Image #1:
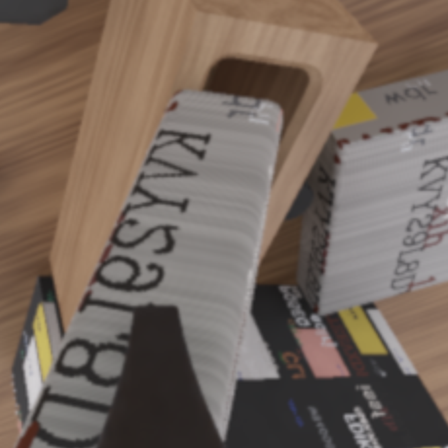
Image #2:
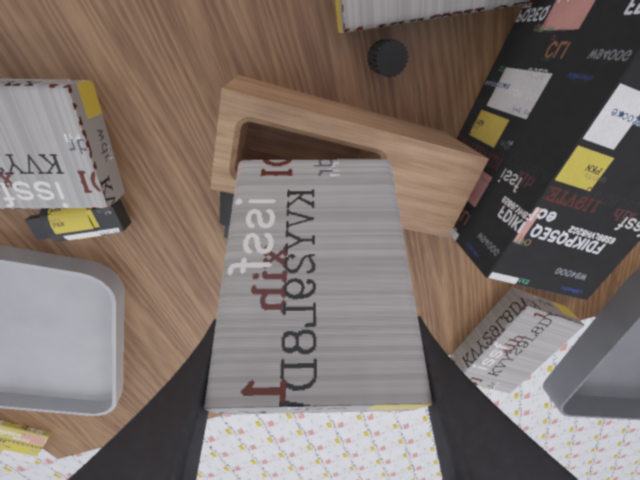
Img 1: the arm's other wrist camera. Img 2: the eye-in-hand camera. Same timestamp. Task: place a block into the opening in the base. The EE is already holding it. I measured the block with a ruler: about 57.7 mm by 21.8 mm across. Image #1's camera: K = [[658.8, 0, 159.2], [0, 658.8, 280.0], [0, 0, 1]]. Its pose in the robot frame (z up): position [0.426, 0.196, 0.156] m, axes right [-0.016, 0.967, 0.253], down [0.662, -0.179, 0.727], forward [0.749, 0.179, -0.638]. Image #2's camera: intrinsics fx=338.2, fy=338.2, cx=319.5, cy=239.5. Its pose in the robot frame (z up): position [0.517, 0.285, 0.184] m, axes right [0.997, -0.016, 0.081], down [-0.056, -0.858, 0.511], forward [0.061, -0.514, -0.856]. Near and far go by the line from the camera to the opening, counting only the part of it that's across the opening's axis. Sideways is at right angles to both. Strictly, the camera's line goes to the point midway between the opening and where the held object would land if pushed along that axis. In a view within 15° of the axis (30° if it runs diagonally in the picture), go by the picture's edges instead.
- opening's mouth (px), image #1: (219, 186)
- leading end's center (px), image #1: (215, 213)
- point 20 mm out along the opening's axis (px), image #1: (249, 248)
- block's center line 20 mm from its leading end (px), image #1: (197, 275)
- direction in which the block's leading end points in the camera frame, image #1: [0.23, -0.68, 0.69]
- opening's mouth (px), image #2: (309, 166)
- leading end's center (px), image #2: (315, 178)
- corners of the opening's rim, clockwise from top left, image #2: (241, 120), (385, 156), (367, 205), (233, 176)
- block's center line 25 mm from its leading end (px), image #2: (315, 232)
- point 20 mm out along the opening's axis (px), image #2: (312, 184)
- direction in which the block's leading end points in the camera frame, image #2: [-0.02, -0.86, 0.51]
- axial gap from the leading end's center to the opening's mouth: 6.7 mm
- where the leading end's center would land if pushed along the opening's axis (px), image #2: (313, 173)
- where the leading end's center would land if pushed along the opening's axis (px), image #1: (206, 194)

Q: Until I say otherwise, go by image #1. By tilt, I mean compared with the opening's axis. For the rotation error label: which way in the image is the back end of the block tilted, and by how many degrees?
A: Left, 24°

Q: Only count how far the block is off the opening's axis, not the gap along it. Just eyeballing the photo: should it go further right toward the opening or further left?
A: It should go further right.

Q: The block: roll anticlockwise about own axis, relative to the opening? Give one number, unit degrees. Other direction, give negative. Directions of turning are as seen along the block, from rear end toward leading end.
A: 16

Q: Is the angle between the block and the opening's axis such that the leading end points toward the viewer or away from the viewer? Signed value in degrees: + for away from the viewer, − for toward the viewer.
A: 15

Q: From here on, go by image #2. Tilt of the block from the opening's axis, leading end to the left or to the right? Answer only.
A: right

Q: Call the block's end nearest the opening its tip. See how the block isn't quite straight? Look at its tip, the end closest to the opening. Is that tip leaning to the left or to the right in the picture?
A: Right

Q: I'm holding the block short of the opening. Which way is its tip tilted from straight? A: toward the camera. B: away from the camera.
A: A

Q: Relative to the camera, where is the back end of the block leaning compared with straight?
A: Away from the camera

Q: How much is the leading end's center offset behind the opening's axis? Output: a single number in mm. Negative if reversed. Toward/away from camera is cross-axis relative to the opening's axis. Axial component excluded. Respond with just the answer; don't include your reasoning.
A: 3.1
